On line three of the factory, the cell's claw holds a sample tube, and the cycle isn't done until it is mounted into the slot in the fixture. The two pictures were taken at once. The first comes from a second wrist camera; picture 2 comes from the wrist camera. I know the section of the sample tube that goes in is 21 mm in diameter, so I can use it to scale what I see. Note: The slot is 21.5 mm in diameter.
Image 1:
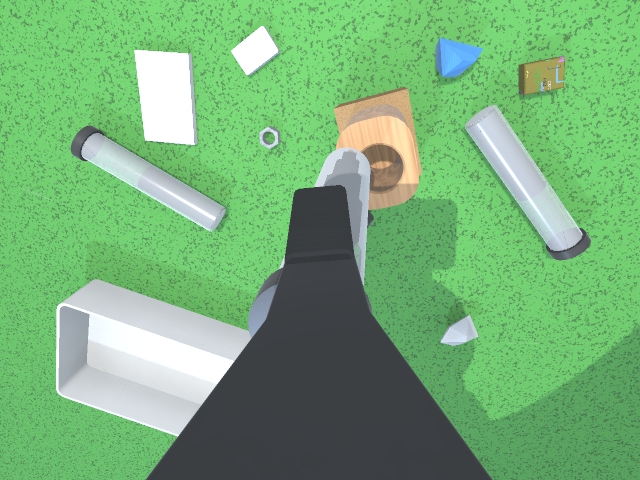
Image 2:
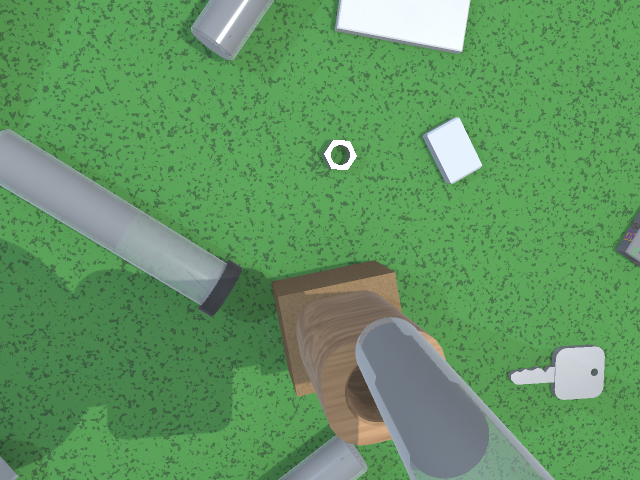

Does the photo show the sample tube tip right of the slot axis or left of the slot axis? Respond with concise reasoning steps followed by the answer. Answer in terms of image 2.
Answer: Tip at (389, 350), slot at (381, 390)
Gap along the axis ≈ 4.5 mm
Pushed straight in, it lands at (385, 345)
Its miss has a component of 3.5 px right
Scale that way ≈ 3.11 px/mm
Offset = 3.5 / 3.11 = 1.1 mm
Answer: Right

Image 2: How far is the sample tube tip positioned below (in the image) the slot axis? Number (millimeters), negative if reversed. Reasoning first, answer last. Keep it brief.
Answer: Tip at (389, 350), slot at (381, 390)
Gap along the axis ≈ 4.5 mm
Pushed straight in, it lands at (385, 345)
Its miss has a component of 44.2 px up in the image
Scale that way ≈ 3.11 px/mm
Offset = 44.2 / 3.11 = 14.2 mm
Answer: -14.2

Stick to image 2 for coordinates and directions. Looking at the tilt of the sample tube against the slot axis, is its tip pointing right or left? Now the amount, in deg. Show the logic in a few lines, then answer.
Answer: Tip at (389, 350)
50 mm back along its center line: (433, 416)
If it were straight, that would be at (448, 414)
The difference has a component of 15.4 px left
At about 4.27 px/mm, that's 15.4 / 4.27 = 3.6 mm
Its tail end leans asin(3.6 / 50) = 4° that way, so its tip points right
Answer: Right, 4°
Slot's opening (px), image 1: (379, 169)
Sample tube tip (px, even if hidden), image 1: (346, 170)
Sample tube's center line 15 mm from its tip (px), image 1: (344, 181)
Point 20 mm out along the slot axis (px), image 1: (378, 180)
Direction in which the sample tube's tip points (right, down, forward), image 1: [0.13, -0.47, 0.88]
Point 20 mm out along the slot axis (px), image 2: (399, 415)
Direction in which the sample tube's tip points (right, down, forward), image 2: [-0.09, -0.12, 0.99]
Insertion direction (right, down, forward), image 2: [-0.16, -0.11, 0.98]
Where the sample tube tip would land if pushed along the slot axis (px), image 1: (347, 168)

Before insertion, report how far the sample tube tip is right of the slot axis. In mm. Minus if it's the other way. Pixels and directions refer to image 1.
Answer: -14.3

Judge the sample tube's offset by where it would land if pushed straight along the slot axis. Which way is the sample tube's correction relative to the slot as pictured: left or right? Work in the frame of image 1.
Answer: Right
